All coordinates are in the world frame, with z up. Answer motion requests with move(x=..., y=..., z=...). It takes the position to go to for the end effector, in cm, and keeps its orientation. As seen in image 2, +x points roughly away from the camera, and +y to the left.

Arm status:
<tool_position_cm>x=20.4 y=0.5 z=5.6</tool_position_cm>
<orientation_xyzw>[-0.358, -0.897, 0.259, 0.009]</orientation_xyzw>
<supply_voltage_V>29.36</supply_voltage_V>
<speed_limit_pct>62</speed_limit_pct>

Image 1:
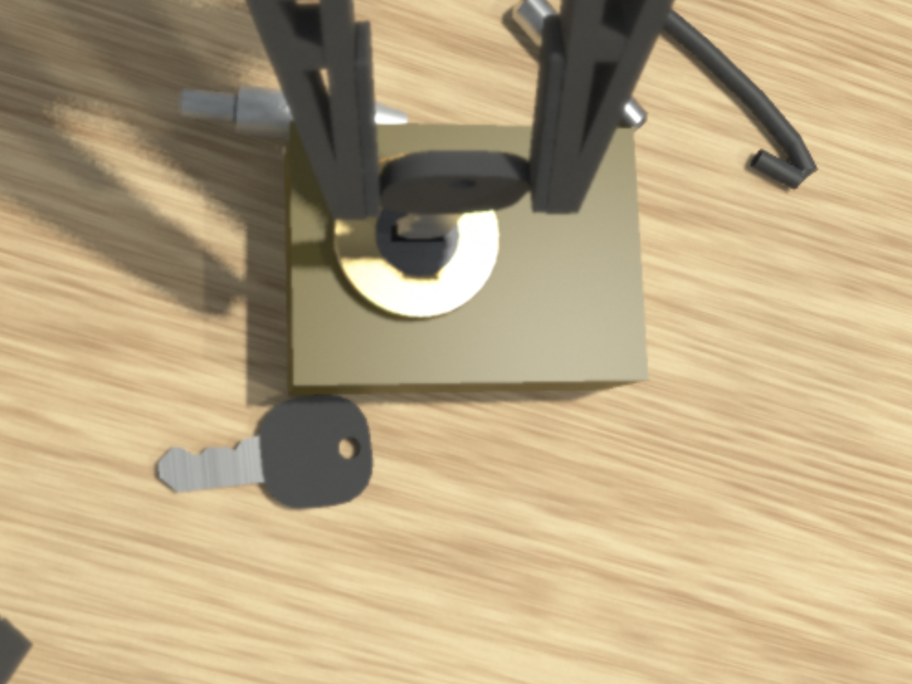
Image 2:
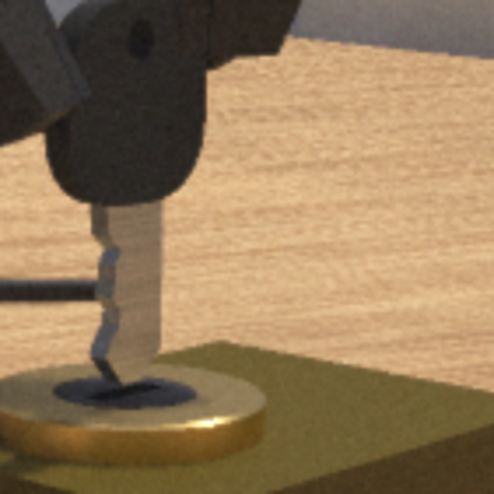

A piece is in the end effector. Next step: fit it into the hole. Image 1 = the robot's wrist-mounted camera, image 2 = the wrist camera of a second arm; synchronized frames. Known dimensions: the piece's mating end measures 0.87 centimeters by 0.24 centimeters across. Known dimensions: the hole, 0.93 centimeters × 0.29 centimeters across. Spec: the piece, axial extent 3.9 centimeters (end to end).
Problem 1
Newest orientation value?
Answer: [-0.358, -0.897, 0.259, 0.009]
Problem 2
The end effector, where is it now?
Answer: x=20.4 y=0.5 z=5.6
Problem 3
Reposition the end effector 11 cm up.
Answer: move(x=20.4, y=0.5, z=16.6)
